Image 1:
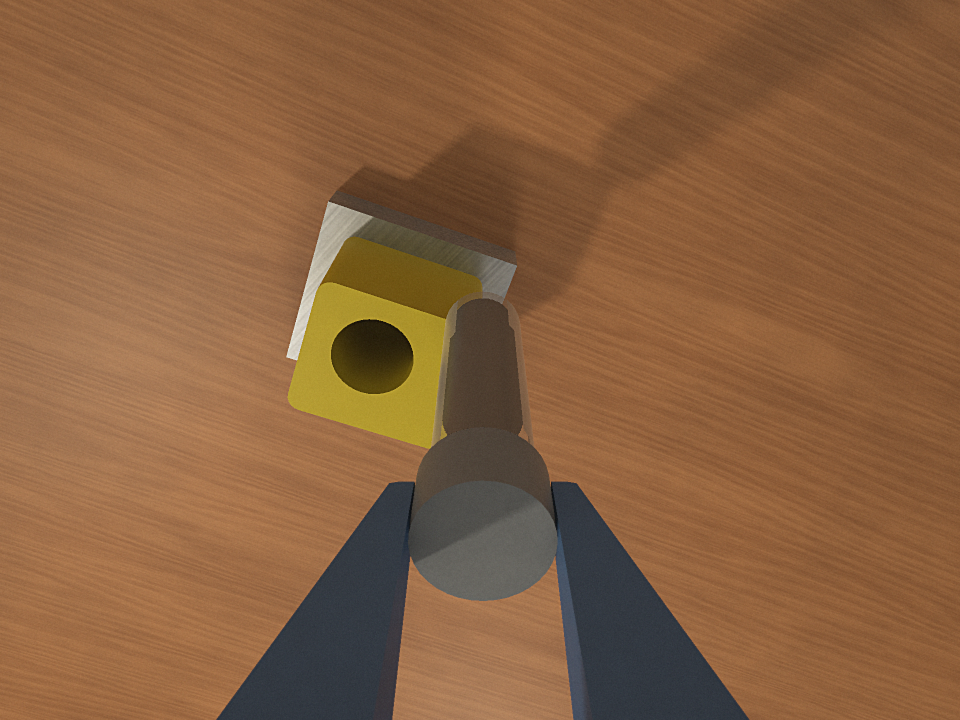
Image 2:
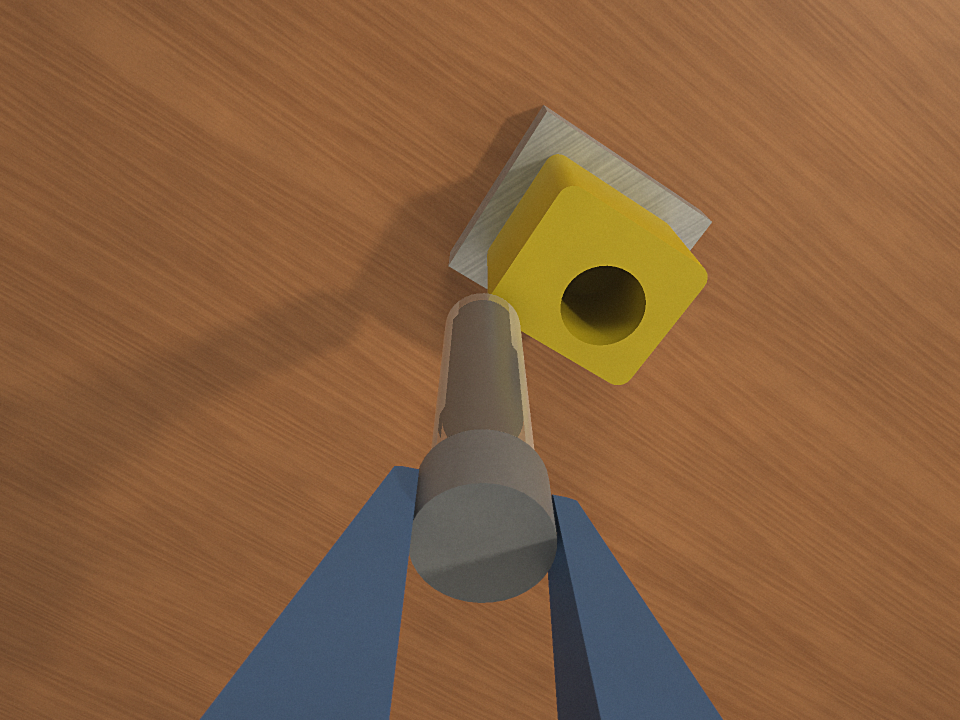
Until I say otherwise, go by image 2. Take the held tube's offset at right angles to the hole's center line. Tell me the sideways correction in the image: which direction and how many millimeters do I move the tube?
Right, 27.3 mm
